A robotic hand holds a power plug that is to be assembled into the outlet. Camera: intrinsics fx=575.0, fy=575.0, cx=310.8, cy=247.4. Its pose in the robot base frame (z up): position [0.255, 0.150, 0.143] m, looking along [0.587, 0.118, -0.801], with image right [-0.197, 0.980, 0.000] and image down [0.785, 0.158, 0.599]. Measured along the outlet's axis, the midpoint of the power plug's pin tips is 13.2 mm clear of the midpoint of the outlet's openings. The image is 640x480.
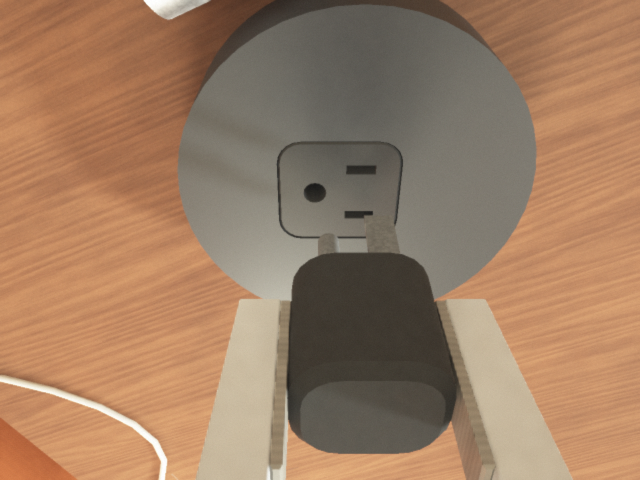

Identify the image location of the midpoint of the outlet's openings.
[338, 192]

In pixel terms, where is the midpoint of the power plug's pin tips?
[353, 240]

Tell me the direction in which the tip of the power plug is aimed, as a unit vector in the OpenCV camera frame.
[0.00, -0.60, 0.80]

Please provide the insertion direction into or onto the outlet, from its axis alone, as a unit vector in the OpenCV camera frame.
[0.00, -0.60, 0.80]

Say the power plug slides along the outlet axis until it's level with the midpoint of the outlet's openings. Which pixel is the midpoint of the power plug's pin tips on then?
[350, 209]

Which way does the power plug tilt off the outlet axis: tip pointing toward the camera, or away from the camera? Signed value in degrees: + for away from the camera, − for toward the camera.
0

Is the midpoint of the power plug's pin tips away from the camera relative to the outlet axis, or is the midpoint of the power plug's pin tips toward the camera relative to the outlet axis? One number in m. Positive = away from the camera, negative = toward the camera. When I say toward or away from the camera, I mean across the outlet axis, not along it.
0.0050

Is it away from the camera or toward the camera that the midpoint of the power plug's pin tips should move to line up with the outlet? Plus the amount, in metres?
toward, 0.0050 m

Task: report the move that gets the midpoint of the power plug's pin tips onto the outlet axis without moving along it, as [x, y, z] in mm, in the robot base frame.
[-4.0, -3.9, 0.0]

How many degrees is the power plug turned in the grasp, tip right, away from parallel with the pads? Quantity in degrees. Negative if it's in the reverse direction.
0

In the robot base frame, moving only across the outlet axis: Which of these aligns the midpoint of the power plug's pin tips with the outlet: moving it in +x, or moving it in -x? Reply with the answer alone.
-x

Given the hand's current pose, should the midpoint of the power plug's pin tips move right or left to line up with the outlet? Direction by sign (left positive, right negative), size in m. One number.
0.0025

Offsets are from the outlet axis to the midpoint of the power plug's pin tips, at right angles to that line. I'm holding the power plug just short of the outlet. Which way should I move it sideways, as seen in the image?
Left.

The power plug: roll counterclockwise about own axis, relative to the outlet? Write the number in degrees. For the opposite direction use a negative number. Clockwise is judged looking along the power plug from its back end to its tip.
0

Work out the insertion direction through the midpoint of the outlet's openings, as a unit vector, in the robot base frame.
[0.00, 0.00, -1.00]

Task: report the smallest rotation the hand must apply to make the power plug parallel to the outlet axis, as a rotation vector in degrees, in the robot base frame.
[0, 0, 0]

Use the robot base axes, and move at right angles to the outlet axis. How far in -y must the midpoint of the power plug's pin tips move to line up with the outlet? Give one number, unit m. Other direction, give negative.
0.0039

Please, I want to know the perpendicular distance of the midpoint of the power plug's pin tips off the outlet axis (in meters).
0.0056 m
